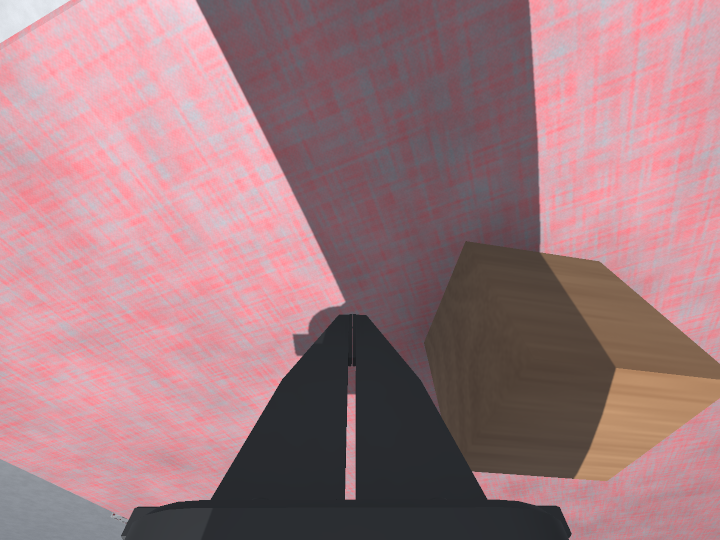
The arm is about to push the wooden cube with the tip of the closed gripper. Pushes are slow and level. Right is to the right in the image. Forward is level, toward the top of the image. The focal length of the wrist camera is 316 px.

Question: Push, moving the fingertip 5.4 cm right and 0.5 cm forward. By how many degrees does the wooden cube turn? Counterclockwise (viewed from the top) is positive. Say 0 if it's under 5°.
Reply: -19
